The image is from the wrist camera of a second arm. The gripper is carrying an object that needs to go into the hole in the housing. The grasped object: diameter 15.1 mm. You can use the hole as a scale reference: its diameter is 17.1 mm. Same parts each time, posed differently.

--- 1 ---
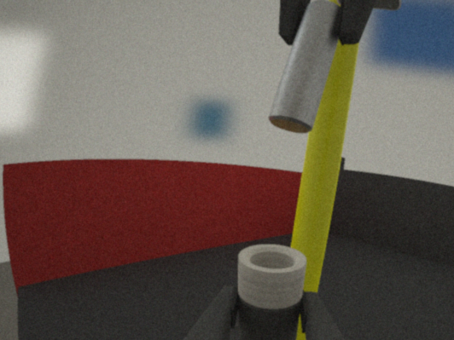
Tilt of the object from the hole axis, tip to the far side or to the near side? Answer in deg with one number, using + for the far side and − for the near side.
-12
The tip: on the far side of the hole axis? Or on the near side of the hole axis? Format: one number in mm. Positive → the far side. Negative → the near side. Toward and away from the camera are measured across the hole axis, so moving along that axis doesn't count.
-1
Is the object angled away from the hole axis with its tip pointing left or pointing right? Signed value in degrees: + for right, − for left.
-10
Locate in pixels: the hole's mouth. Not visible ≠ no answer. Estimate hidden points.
[272, 256]
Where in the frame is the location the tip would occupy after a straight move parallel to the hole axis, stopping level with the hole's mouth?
[277, 257]
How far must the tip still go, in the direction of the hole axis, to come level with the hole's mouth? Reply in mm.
47 mm

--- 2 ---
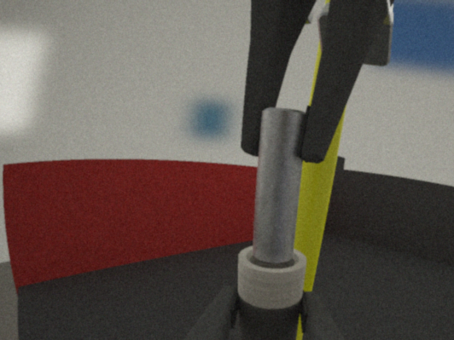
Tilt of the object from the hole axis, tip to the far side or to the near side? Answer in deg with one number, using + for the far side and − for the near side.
0
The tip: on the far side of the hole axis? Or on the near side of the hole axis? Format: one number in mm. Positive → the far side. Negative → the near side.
0
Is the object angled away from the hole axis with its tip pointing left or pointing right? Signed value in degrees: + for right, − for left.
0
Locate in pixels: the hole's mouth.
[272, 256]
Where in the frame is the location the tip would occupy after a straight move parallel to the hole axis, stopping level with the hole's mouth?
[272, 256]
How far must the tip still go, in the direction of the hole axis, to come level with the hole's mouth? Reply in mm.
0 mm

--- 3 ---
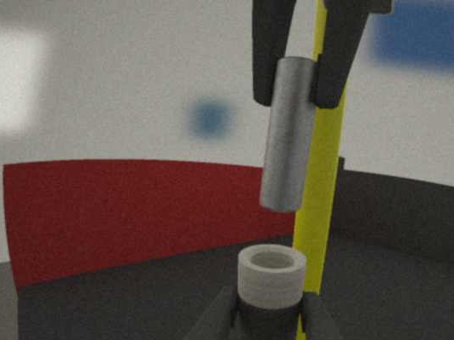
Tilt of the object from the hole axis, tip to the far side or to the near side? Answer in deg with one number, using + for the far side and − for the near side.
1
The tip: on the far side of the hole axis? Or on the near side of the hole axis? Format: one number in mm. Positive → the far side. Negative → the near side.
2
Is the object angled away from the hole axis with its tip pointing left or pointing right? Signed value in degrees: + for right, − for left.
-2
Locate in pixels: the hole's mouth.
[272, 256]
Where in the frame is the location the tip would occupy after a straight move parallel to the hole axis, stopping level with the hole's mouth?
[276, 254]
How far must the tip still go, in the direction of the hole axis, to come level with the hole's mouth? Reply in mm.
19 mm

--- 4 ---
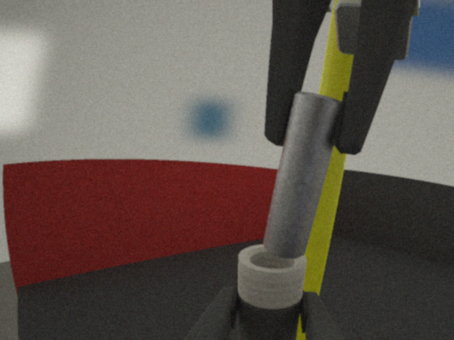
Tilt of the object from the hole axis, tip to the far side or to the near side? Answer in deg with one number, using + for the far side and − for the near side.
5
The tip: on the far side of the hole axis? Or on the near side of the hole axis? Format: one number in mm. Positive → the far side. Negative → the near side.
-4
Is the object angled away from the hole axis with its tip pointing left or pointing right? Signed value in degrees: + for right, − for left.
-7
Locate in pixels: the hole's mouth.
[272, 256]
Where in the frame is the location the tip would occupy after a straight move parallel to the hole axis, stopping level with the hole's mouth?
[282, 262]
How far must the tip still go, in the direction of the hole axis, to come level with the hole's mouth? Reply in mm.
5 mm

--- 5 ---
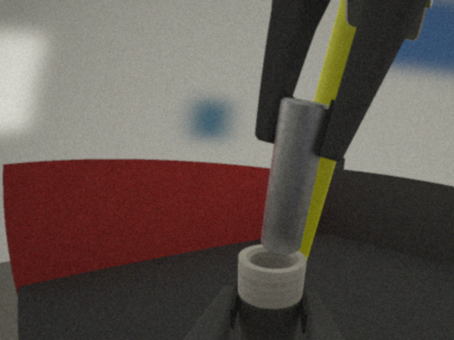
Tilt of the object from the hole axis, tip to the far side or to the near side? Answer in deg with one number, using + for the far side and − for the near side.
12
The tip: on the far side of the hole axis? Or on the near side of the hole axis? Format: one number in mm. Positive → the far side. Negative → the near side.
3
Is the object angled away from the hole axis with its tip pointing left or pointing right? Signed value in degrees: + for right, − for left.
-4
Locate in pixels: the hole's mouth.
[272, 256]
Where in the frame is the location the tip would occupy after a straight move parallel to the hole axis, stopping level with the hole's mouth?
[279, 254]
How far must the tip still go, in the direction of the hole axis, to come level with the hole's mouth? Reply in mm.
4 mm

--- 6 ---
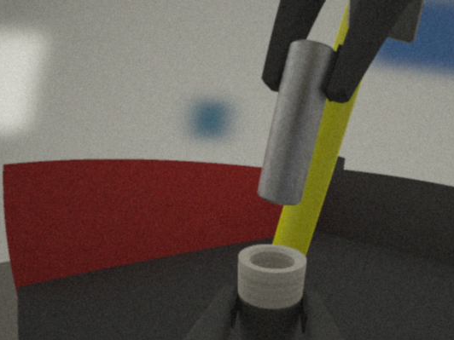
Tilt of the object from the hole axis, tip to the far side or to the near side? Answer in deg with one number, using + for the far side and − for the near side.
4
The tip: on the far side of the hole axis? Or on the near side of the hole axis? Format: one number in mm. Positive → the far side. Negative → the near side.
-3
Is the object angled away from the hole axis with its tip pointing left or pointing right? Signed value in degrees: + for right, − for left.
-7
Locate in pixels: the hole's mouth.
[272, 256]
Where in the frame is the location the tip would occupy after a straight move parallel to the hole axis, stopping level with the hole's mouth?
[273, 259]
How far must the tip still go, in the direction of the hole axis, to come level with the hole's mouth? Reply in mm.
23 mm

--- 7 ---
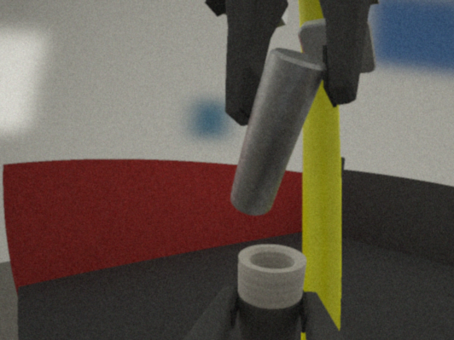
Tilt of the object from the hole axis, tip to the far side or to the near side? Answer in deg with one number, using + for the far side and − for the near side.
29
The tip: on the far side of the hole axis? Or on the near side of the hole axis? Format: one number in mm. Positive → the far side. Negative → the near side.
2
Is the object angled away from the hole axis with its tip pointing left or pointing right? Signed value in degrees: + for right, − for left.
-11
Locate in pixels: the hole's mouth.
[272, 256]
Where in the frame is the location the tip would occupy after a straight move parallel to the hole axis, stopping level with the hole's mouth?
[248, 253]
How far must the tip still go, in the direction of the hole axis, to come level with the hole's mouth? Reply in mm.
20 mm

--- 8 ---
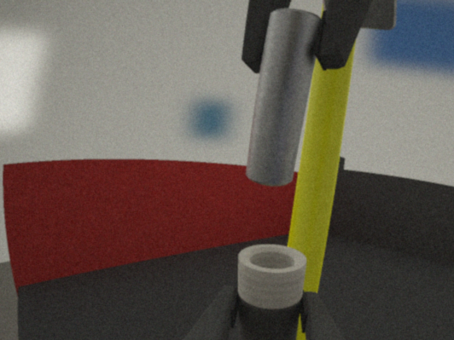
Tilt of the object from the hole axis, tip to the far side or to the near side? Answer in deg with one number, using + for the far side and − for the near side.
12
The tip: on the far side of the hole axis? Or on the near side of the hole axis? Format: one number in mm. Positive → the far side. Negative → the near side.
-5
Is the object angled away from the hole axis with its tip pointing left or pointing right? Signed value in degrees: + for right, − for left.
-4
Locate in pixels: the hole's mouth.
[272, 256]
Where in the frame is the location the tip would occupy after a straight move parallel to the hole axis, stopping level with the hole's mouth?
[263, 262]
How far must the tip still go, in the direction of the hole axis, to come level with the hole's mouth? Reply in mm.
30 mm
